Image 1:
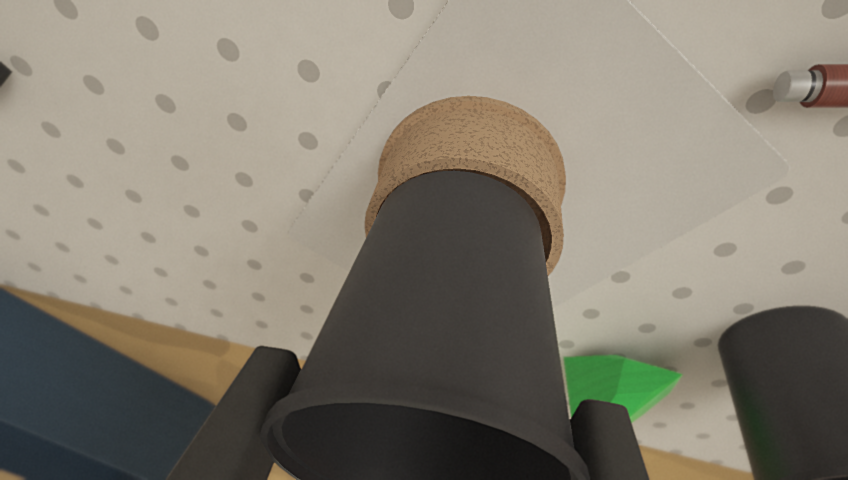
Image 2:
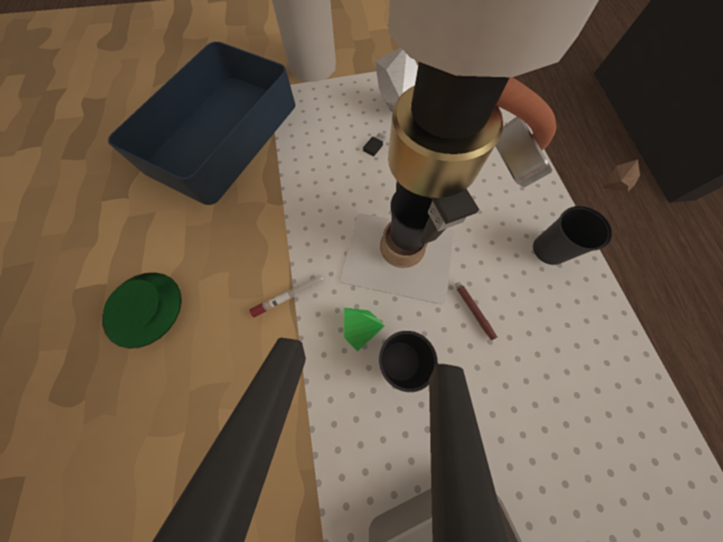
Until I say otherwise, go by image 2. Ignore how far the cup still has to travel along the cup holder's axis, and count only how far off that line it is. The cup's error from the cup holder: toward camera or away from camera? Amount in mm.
Away from camera, 3 mm.
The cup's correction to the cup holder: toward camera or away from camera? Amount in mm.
Toward camera, 3 mm.
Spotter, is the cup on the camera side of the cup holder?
No
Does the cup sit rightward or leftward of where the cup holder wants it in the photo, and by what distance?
Rightward, 2 mm
